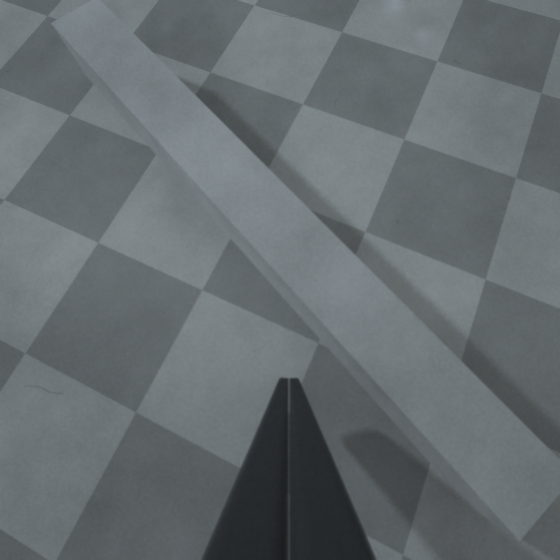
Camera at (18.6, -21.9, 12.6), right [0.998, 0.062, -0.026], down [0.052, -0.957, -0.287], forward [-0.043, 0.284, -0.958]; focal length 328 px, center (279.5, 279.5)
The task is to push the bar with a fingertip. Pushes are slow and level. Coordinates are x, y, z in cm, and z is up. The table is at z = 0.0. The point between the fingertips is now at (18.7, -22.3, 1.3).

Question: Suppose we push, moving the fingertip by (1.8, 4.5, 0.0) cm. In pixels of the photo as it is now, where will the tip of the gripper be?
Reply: (345, 261)

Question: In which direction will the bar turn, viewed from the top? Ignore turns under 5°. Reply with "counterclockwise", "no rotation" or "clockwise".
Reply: counterclockwise
